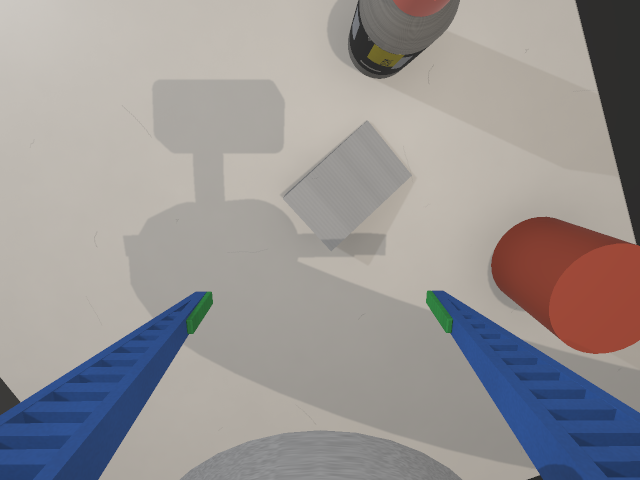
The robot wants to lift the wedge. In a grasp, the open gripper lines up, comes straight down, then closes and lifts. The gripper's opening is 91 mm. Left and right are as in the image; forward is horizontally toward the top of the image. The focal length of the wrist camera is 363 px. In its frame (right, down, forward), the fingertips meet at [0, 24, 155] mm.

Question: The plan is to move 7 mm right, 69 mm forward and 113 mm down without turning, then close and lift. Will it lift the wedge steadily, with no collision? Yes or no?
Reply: No

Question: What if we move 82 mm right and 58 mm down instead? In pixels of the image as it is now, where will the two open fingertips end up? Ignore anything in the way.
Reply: [382, 255] and [538, 254]

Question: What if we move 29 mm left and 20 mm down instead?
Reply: [163, 280] and [352, 279]

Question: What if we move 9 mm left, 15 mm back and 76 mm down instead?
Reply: [235, 269] and [376, 269]

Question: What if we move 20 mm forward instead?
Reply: [209, 251] and [429, 250]

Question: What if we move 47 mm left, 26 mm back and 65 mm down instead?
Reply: [168, 293] and [316, 292]

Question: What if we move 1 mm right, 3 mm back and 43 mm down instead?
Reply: [237, 269] and [405, 268]

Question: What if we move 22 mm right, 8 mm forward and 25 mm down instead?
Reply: [271, 260] and [458, 259]

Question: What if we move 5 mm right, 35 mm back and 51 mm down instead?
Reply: [250, 316] and [405, 316]
